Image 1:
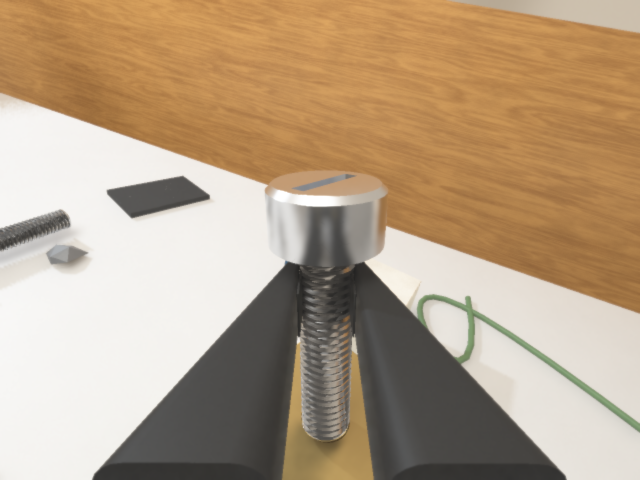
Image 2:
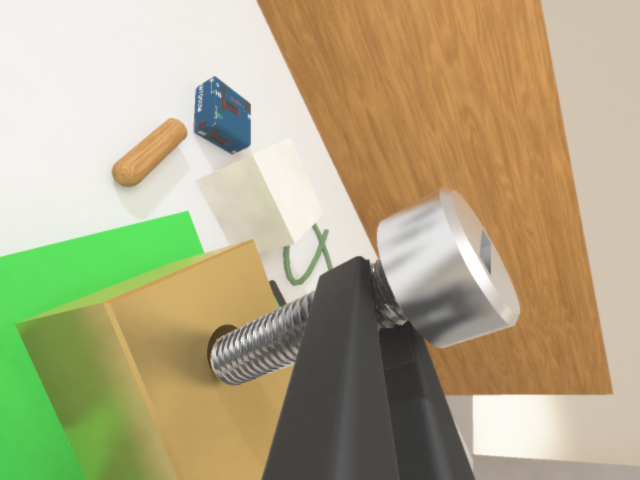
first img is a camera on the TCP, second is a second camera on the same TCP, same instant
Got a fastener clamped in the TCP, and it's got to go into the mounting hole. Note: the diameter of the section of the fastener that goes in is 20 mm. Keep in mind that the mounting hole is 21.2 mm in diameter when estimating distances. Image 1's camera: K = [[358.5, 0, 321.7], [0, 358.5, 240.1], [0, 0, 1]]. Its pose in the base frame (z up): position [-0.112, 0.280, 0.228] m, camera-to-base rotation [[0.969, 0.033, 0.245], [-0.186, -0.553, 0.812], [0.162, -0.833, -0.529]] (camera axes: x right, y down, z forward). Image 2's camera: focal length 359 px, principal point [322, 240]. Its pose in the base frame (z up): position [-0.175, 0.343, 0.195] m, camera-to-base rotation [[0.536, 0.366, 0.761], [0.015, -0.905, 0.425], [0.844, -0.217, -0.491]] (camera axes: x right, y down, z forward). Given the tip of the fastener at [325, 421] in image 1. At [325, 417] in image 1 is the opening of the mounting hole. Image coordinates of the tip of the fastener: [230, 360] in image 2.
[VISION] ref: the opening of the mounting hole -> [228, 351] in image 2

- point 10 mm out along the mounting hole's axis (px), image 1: [329, 404]
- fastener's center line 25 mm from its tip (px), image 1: [325, 375]
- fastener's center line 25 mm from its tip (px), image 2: [275, 340]
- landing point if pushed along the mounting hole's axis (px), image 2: [224, 360]
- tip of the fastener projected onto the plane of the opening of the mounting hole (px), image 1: [324, 426]
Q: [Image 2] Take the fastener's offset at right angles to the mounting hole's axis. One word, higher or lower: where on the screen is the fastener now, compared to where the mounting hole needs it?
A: lower
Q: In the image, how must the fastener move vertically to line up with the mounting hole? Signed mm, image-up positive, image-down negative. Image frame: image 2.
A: +3.4 mm
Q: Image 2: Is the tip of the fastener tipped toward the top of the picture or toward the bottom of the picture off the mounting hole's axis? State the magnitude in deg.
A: 12.6° down
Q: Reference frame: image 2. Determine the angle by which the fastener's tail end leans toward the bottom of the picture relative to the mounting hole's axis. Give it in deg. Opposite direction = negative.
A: -12.6
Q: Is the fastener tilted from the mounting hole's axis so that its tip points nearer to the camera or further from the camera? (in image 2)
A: further
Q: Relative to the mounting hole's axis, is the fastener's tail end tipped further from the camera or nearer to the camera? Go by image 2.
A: nearer
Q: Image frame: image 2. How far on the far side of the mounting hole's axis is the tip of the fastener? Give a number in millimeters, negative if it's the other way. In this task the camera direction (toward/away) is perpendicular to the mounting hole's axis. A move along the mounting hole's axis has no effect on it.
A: -2.1
